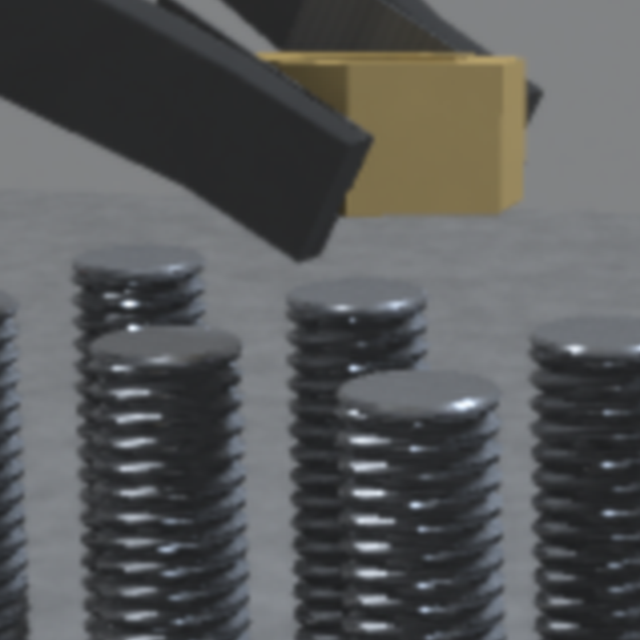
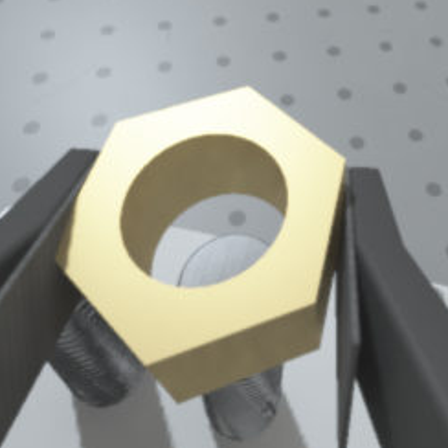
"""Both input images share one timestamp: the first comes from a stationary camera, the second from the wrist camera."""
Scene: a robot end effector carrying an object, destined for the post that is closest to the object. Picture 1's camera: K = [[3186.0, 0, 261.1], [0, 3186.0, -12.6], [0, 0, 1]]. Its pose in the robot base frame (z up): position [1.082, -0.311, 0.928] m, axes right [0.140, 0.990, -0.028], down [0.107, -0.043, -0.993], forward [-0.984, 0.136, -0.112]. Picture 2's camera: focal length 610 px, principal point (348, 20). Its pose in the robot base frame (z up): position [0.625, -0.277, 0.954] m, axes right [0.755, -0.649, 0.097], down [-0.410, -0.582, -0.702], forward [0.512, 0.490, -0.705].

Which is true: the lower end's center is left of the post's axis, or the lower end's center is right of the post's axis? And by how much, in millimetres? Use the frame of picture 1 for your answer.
Left, 5.2 mm

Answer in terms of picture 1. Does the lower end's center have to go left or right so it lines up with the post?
Right

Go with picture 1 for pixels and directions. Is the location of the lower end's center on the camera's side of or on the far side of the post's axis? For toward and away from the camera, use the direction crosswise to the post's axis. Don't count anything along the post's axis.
Far side

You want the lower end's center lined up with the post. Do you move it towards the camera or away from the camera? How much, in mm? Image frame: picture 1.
Towards, 2.6 mm

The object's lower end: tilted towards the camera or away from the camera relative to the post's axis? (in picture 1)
Towards

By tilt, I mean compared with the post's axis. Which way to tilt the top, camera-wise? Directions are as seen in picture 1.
Toward the camera.

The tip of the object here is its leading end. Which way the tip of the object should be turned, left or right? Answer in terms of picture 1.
It should be turned to the right.
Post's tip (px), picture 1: (418, 387)
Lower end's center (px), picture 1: (377, 202)
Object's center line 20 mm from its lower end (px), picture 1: (379, 61)
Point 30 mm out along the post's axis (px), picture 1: (413, 177)
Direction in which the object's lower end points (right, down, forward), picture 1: [-0.01, 1.00, 0.02]
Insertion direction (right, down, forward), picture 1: [0.03, 0.99, 0.11]
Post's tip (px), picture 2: (232, 284)
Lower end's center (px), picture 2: (224, 259)
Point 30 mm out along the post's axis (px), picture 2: (226, 216)
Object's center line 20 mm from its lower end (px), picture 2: (205, 204)
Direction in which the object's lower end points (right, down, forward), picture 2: [0.00, 0.70, 0.72]
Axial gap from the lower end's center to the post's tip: 26.0 mm
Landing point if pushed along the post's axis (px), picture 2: (230, 313)
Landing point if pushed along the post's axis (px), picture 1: (381, 383)

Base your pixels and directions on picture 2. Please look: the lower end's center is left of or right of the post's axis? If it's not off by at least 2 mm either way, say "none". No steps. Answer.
none

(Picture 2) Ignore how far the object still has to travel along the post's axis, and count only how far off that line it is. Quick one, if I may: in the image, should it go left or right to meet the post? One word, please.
right
